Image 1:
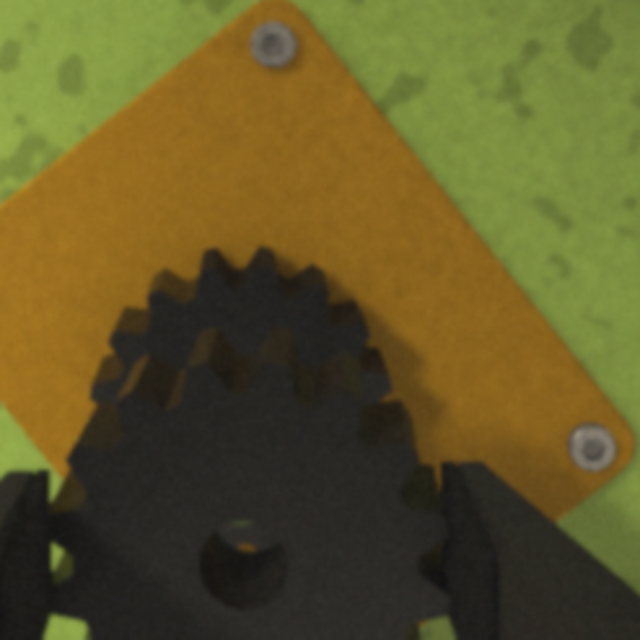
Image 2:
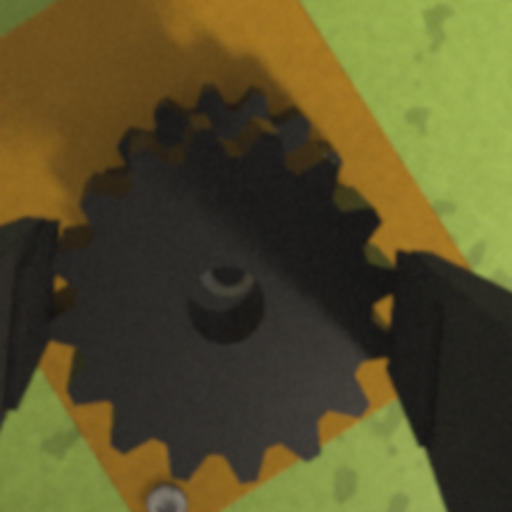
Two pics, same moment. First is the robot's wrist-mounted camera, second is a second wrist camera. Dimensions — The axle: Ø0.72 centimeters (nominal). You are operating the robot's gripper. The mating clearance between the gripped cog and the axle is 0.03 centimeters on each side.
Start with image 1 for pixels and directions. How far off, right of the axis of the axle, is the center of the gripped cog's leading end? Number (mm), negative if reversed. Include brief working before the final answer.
Leading end at [251, 511], axle at [239, 496]
Gap along the axis ≈ 3.1 mm
Pushed straight on, it lands at [251, 497]
Its miss has a component of 12.6 px right
Scale that way ≈ 10.09 px/mm
Offset = 12.6 / 10.09 = 1.2 mm
Final answer: 1.2
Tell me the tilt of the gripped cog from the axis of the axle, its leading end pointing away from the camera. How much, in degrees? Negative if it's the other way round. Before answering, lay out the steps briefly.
Leading end at [251, 511]
10 mm back along its center line: [244, 561]
If it were straight, that would be at [251, 560]
The difference has a component of 0.7 px away from the camera
At about 11.25 px/mm, that's 0.7 / 11.25 = 0.1 mm
Its rear end leans asin(0.1 / 10) = 1° that way, so its leading end points towards the camera
Final answer: -1
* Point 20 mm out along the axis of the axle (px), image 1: [236, 600]
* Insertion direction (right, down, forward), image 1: [0.01, -0.02, 1.00]
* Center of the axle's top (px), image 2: [228, 268]
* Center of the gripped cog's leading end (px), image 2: [218, 275]
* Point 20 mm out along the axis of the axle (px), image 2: [233, 327]
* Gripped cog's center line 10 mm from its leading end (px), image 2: [225, 303]
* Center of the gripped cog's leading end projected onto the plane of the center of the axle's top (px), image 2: [217, 267]
